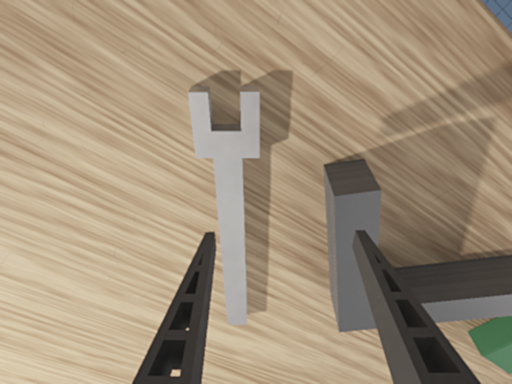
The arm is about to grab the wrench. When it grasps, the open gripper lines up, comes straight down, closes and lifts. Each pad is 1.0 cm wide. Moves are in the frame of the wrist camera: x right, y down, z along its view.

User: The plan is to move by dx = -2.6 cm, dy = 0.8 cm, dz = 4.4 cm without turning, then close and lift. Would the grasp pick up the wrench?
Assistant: No.

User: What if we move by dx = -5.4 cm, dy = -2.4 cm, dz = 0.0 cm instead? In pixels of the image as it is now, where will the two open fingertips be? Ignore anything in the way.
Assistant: (98, 187) and (236, 186)
